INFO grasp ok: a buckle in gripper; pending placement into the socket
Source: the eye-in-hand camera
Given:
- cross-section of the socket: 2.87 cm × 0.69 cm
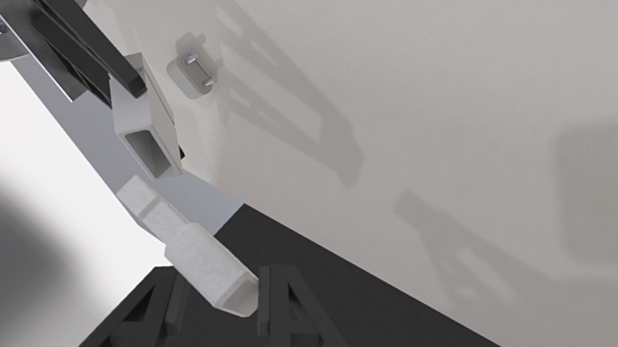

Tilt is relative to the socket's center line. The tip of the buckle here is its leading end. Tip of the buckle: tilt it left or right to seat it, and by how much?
Right by 33°
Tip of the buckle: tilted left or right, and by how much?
Left by 33°
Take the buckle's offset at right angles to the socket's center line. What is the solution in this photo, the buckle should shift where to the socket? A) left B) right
B
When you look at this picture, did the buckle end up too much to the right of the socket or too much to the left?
left
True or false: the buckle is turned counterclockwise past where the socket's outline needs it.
True
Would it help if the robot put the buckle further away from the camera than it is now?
Yes
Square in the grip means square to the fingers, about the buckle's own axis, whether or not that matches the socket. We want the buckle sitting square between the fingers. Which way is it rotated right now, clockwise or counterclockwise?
Right now it's rotated counterclockwise, by 10°.
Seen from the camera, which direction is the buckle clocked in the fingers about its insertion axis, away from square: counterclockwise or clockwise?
counterclockwise
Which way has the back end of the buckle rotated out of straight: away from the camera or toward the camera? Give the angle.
Toward the camera, 6°
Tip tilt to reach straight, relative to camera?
6° toward the camera.
